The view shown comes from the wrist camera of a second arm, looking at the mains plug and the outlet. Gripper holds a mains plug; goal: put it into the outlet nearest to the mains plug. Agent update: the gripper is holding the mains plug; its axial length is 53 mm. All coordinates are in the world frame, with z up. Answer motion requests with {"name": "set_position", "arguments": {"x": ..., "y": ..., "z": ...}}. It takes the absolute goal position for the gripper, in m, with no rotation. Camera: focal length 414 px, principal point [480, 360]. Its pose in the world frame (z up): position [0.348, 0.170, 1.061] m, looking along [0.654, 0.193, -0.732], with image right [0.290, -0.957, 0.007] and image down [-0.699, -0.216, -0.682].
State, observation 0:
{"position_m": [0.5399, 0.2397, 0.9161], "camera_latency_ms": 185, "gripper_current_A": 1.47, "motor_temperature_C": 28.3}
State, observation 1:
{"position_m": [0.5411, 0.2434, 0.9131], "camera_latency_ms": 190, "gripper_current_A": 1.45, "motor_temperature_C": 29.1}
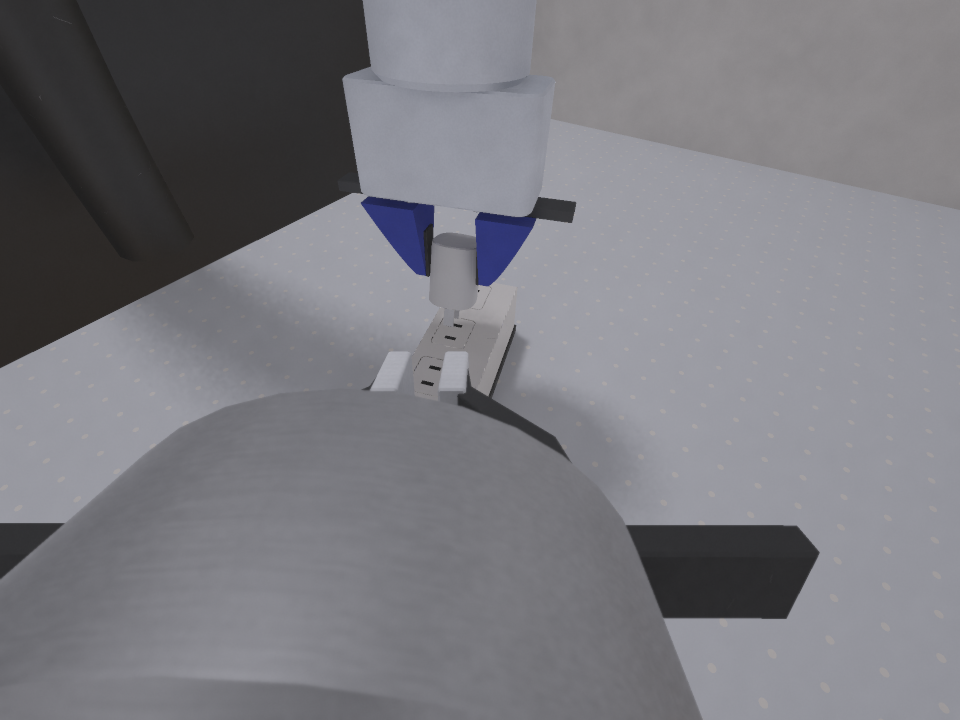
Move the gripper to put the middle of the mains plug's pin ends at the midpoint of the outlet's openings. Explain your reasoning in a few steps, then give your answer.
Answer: Now at [0.5411, 0.2434, 0.9131]
Move by [0.0029, -0.0001, -0.0111]
x: 0.5411 + 0.0029 = 0.5440
y: 0.2434 - 0.0001 = 0.2433
z: 0.9131 - 0.0111 = 0.9020
Answer: {"name": "set_position", "arguments": {"x": 0.5440, "y": 0.2433, "z": 0.9020}}
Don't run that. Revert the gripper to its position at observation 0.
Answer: {"name": "set_position", "arguments": {"x": 0.5399, "y": 0.2397, "z": 0.9161}}
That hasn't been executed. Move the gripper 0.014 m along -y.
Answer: {"name": "set_position", "arguments": {"x": 0.5411, "y": 0.2294, "z": 0.9131}}
